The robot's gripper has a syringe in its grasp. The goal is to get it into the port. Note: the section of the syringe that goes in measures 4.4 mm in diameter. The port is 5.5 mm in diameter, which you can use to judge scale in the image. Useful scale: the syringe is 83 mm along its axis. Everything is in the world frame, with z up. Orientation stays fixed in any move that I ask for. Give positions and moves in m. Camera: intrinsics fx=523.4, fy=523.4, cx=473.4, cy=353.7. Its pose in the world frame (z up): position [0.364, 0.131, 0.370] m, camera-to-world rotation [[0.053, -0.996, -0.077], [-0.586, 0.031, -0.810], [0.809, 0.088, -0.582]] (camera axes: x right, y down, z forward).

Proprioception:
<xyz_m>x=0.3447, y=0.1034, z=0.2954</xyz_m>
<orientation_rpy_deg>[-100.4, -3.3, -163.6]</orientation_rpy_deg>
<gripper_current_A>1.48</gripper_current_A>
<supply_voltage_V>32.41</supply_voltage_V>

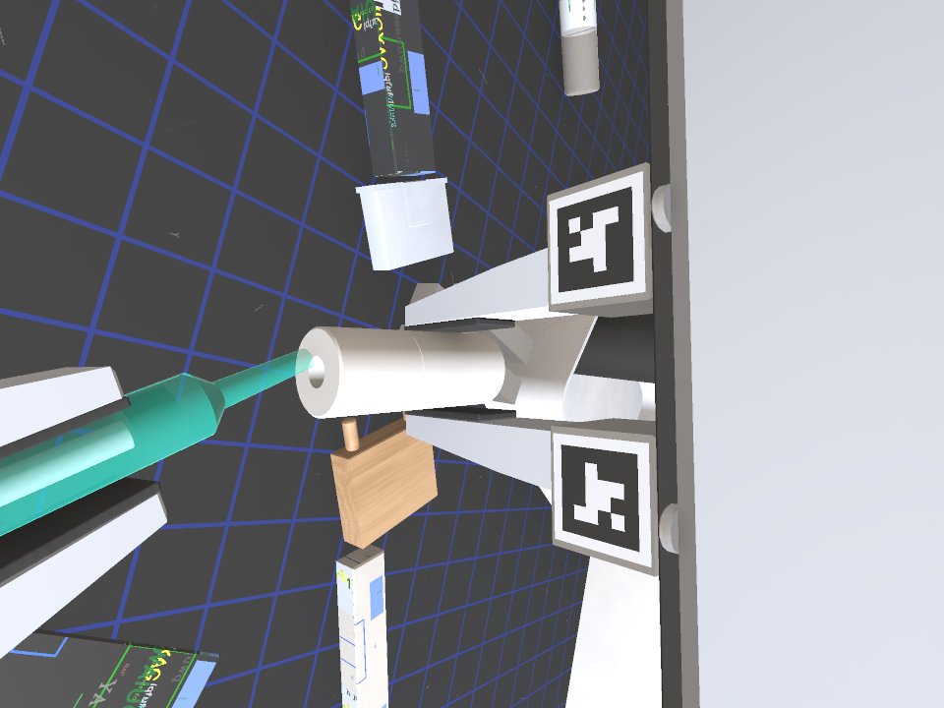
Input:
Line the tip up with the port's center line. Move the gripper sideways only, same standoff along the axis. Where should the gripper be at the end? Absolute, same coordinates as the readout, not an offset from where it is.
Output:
x=0.3425, y=0.1037, z=0.2973
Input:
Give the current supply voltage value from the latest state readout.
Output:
32.41 V
